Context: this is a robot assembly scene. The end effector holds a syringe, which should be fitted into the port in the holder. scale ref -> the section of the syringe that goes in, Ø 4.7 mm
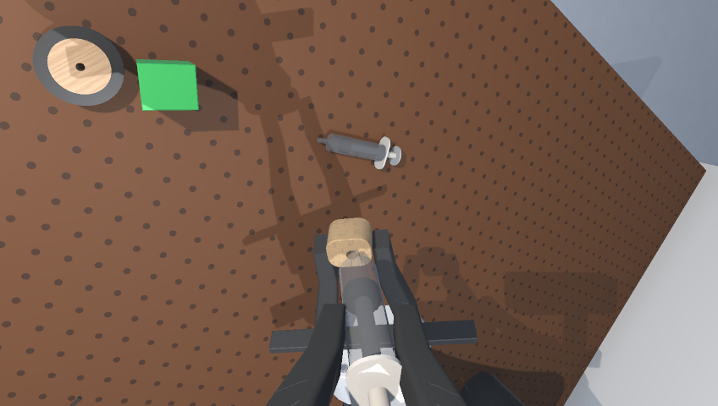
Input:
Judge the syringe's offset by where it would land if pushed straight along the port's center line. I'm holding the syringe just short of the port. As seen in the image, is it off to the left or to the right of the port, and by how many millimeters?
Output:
To the right, 1 mm
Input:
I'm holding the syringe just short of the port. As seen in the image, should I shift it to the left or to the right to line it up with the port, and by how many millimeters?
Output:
To the left, 1 mm
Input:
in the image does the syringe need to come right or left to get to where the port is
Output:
left
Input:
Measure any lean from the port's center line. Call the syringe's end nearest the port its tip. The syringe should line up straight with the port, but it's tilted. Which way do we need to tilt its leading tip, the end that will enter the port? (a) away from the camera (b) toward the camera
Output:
b
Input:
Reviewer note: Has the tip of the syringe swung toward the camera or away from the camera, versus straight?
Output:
The tip has swung 3° away from the camera.
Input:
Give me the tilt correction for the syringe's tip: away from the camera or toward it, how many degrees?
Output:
Toward the camera, 3°
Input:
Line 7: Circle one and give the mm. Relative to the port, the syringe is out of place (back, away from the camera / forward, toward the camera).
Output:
Forward, toward the camera, 7 mm
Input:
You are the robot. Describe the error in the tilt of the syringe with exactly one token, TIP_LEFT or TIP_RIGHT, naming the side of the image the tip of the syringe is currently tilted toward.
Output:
TIP_LEFT
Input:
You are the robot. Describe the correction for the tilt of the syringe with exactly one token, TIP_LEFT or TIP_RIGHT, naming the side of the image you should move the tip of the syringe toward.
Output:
TIP_RIGHT
